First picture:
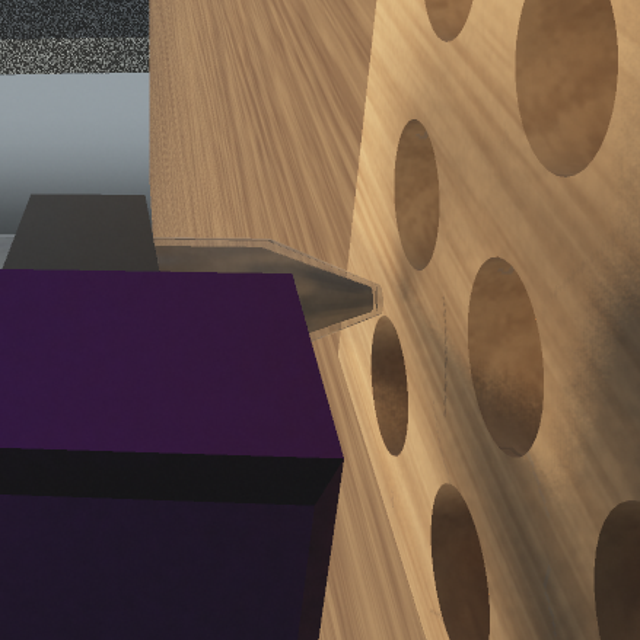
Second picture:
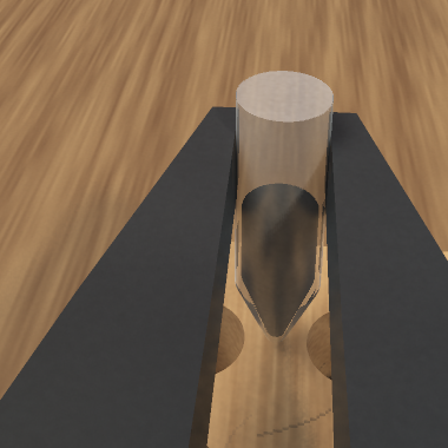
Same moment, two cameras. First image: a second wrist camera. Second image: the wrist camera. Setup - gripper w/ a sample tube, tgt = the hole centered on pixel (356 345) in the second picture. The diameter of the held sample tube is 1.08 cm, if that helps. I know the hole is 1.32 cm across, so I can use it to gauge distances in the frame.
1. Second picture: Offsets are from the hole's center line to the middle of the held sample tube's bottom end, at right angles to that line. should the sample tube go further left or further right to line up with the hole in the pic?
further right

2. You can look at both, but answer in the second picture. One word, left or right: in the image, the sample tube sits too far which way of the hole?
left

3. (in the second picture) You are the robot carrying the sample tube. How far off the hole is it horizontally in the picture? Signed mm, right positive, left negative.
-10.6 mm
